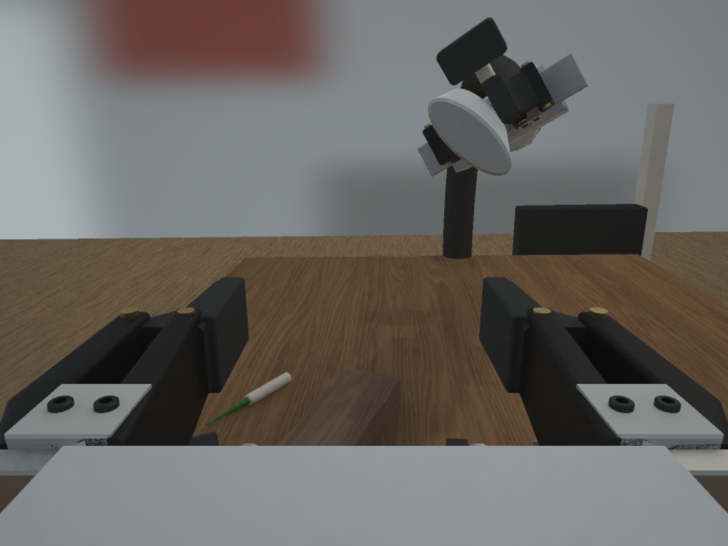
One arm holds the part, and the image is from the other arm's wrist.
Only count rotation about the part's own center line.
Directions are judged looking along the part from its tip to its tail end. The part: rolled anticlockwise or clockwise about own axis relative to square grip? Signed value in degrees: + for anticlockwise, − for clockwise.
18

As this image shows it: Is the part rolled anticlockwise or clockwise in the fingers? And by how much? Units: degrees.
anticlockwise, 18°

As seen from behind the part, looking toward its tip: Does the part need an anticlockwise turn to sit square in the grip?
yes

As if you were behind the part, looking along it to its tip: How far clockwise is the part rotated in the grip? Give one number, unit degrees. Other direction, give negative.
18

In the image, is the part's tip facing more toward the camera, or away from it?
toward
